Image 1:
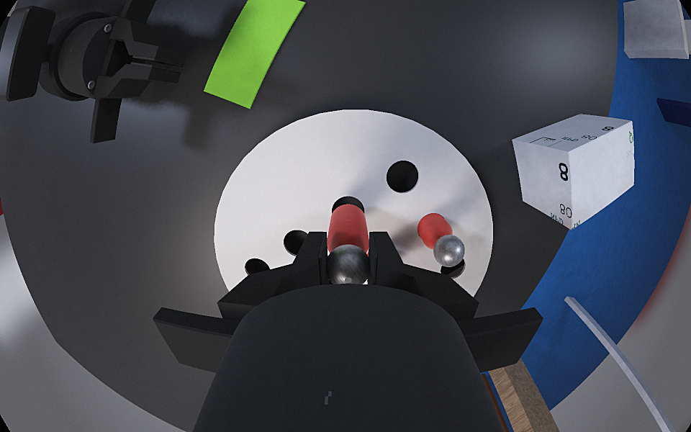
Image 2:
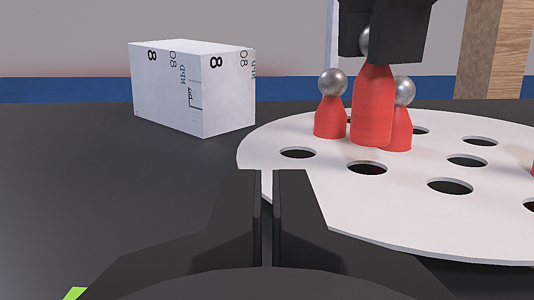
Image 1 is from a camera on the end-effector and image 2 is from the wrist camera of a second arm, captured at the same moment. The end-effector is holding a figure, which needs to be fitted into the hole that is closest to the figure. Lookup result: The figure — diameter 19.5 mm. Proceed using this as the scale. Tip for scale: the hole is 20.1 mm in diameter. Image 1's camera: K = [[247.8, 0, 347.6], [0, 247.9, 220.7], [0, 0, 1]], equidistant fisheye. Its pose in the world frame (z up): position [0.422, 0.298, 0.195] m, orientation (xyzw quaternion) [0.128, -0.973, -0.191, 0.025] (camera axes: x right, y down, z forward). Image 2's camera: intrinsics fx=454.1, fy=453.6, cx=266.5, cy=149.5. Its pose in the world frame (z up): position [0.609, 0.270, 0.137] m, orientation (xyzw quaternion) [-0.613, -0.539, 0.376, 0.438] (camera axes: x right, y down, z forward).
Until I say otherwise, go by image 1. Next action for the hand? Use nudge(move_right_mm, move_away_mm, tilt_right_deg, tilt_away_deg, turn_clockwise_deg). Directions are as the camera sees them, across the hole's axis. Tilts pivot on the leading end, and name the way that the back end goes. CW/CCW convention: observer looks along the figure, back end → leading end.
nudge(0.0, 0.0, 0, 0, 0)
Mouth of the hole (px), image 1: (348, 212)
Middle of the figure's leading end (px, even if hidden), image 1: (348, 220)
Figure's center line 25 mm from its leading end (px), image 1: (348, 240)
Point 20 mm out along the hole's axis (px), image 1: (348, 224)
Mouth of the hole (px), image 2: (367, 167)
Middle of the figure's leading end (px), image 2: (369, 140)
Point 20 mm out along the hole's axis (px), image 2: (370, 128)
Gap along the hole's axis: 13.8 mm
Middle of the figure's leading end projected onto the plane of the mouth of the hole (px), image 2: (367, 167)
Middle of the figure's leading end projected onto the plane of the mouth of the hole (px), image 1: (348, 212)
